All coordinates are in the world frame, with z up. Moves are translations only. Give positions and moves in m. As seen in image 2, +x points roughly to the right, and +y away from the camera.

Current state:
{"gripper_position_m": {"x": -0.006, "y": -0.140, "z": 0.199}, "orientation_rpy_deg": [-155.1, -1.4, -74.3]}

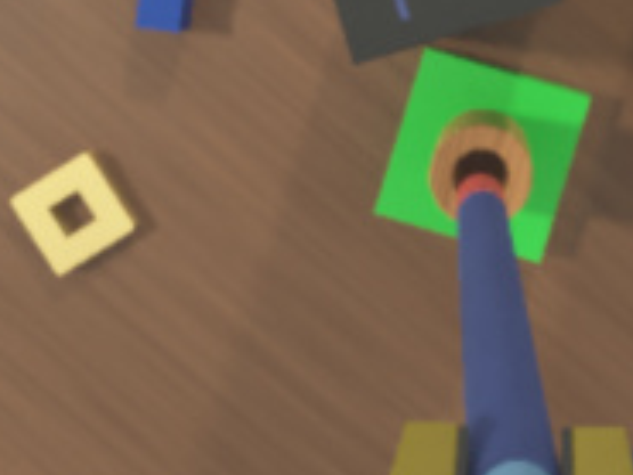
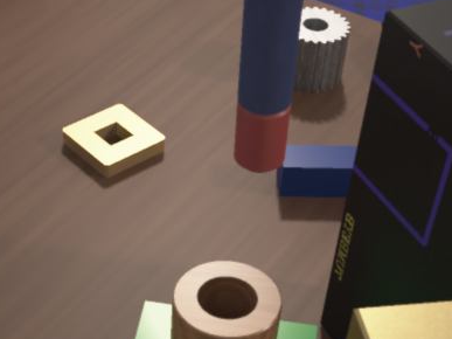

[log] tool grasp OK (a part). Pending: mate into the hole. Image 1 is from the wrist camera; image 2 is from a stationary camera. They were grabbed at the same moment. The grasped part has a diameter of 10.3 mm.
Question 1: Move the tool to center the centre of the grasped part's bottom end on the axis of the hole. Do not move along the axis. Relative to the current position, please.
{"x": -0.003, "y": -0.001, "z": 0.000}
